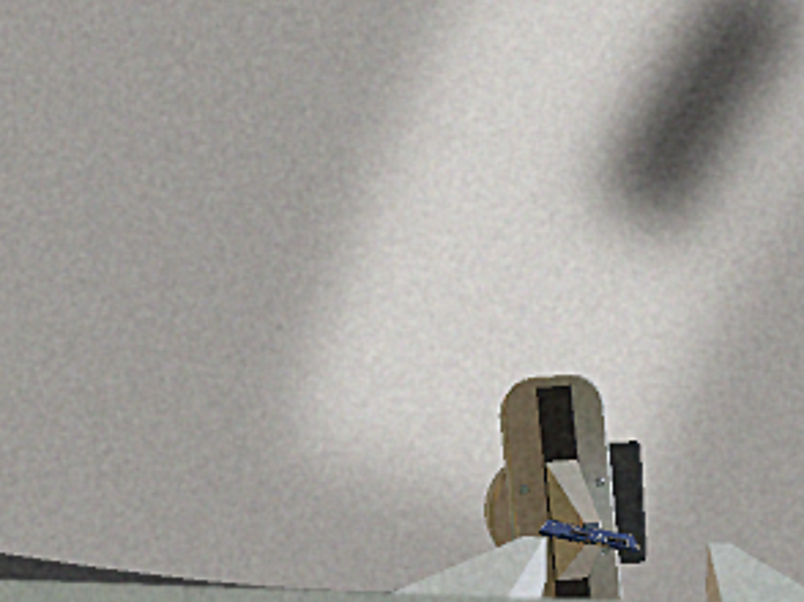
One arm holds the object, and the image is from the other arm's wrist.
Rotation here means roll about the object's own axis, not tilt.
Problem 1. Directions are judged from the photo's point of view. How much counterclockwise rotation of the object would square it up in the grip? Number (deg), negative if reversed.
16
